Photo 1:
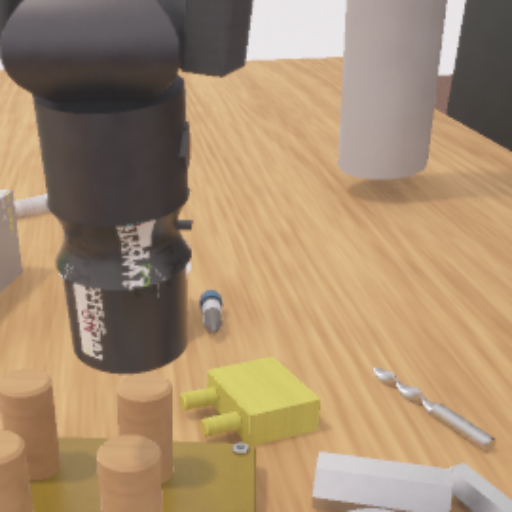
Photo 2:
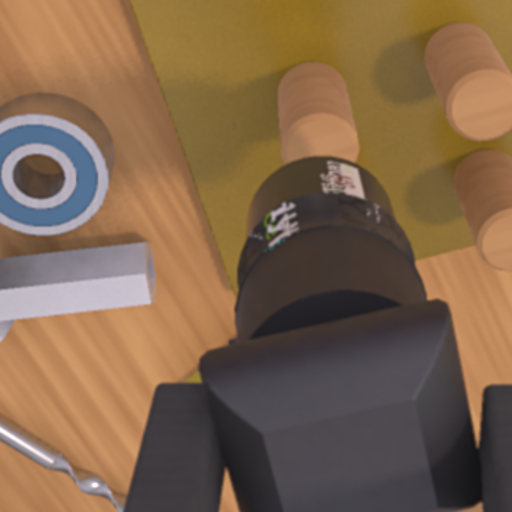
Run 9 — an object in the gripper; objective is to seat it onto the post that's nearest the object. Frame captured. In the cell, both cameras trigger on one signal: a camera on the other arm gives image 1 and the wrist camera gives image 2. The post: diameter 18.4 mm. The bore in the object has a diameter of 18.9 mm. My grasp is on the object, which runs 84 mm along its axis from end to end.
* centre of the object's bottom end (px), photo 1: (130, 340)
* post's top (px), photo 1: (128, 450)
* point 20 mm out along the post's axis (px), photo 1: (125, 389)
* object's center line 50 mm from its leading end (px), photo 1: (114, 150)
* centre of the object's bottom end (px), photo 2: (320, 225)
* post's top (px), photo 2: (320, 151)
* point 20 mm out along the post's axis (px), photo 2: (326, 190)
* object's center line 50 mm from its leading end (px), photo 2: (335, 344)
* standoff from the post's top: 35 mm
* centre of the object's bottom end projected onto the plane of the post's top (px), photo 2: (311, 151)
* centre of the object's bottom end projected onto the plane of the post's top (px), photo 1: (135, 451)
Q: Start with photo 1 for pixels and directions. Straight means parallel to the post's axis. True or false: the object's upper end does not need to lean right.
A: false
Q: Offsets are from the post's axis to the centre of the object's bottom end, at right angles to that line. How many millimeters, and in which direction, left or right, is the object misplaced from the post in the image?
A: 2 mm, right
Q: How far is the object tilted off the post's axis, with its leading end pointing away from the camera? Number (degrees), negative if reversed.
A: 7
